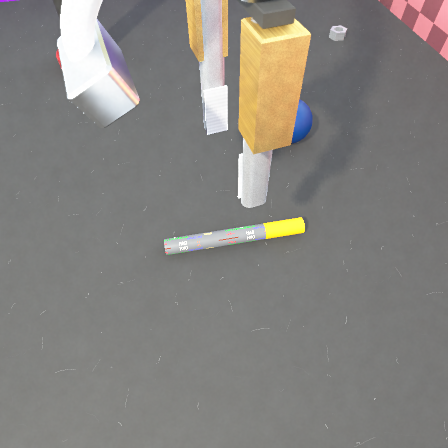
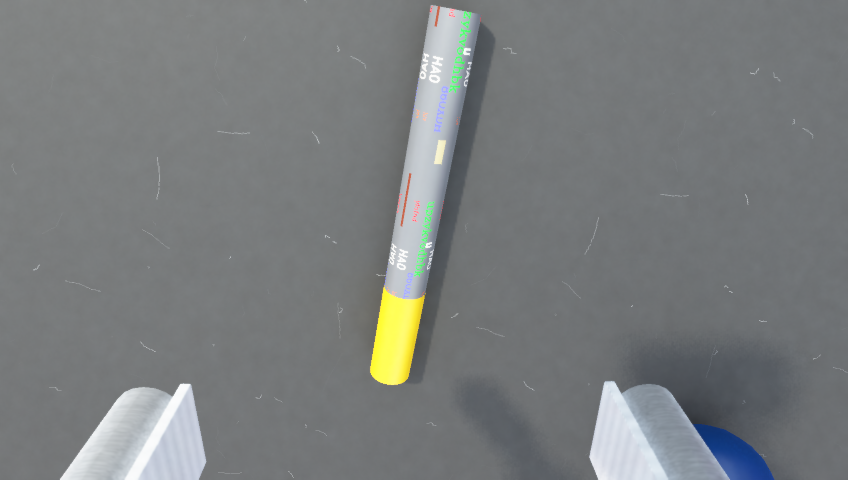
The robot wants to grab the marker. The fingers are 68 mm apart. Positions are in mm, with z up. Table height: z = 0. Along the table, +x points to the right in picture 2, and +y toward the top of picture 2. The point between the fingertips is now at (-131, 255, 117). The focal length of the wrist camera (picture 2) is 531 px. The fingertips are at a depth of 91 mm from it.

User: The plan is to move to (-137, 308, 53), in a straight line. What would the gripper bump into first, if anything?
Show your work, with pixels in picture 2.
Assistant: Path of the gripper's tip: (400, 421) to (374, 59)
Height above the table: 117 mm to 53 mm
Nothing is in the way.
Answer: Nothing
